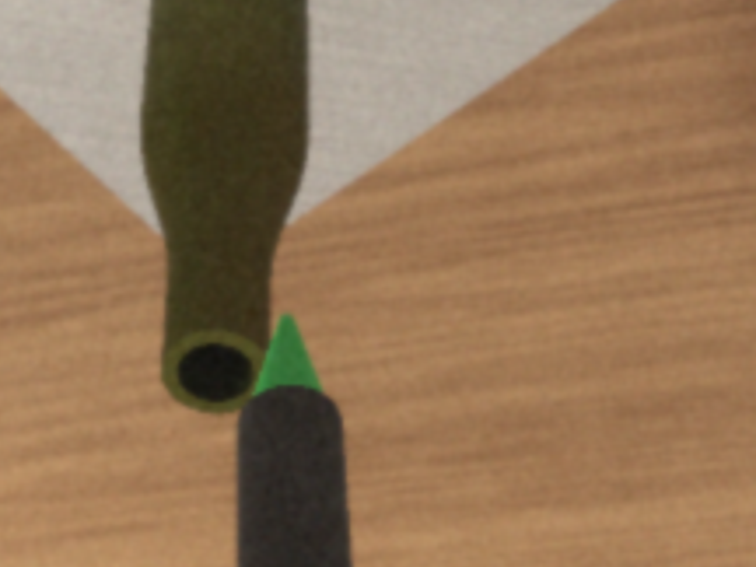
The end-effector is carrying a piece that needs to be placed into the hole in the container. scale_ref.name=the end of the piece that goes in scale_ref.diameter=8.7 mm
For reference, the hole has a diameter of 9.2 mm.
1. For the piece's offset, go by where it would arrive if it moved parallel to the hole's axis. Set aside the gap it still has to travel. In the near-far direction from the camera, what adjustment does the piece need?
Move it farther from the camera.
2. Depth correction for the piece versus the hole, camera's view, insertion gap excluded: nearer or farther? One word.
farther
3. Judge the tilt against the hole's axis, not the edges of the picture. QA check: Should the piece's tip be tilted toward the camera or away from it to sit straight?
The tip should be tilted 3.4° toward the camera.
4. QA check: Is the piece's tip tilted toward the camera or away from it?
The tip is tilted 3.4° away from the camera.
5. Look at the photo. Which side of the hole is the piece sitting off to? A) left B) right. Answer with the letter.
B
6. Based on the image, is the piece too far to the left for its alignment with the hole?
No
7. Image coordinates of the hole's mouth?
(215, 373)
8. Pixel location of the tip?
(286, 320)
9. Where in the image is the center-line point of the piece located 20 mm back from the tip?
(290, 440)
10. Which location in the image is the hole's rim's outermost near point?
(215, 343)
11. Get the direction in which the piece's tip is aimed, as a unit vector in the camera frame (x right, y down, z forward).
[-0.03, -0.72, 0.70]
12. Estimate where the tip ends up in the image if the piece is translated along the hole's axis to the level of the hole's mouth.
(286, 258)
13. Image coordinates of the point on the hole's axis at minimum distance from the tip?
(213, 434)
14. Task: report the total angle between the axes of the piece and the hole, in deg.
3.6
